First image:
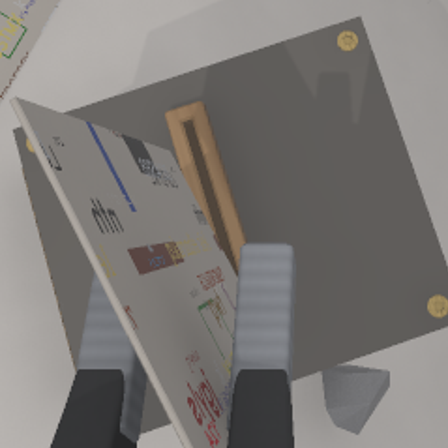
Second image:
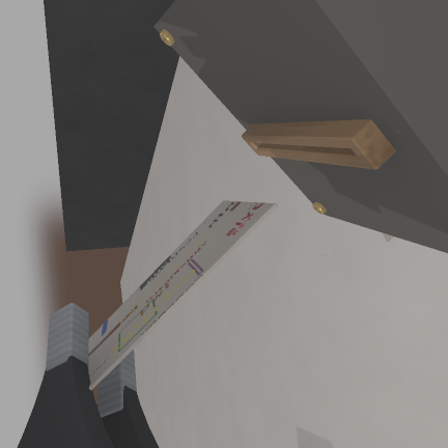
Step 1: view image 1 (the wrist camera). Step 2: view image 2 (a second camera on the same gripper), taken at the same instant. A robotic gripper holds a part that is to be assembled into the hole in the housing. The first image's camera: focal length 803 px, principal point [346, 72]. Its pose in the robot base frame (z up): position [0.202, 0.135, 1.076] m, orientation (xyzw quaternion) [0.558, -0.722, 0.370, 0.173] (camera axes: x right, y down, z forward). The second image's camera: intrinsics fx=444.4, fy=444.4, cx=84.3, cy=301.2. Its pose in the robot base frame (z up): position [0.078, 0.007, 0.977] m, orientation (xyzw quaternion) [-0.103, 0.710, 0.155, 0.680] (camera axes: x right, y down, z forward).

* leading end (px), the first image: [225, 258]
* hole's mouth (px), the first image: [218, 226]
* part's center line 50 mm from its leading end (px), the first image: [178, 276]
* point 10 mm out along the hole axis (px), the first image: [212, 227]
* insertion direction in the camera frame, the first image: [0.00, 0.17, 0.99]
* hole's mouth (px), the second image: [293, 149]
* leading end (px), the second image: [245, 202]
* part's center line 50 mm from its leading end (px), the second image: [121, 327]
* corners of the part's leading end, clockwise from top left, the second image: [224, 200], [273, 202], [276, 205], [226, 202]
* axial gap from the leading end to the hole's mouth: 20.4 mm
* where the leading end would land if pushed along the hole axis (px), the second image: [302, 144]
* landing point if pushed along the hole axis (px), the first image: [237, 254]

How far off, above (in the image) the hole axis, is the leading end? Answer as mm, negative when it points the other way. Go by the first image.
-6.7

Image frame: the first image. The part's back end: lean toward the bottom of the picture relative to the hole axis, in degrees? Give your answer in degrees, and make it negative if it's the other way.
0

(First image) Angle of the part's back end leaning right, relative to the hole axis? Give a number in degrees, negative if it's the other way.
0

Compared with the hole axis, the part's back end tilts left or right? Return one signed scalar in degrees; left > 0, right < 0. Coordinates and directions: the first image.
0

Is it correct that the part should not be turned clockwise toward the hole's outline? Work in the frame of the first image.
No

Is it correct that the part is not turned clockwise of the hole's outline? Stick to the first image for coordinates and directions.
Yes

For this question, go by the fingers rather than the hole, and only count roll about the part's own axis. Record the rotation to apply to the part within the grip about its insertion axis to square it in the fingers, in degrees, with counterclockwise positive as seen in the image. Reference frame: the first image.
-30°

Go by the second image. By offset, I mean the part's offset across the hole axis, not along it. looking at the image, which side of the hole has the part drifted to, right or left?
right

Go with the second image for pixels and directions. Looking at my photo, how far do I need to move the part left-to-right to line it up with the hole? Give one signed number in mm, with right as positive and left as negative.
-0.7 mm

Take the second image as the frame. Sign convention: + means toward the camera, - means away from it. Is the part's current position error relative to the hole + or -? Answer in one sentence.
The error is +.

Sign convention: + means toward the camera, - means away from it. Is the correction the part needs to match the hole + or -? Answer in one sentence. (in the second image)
The correction is -.
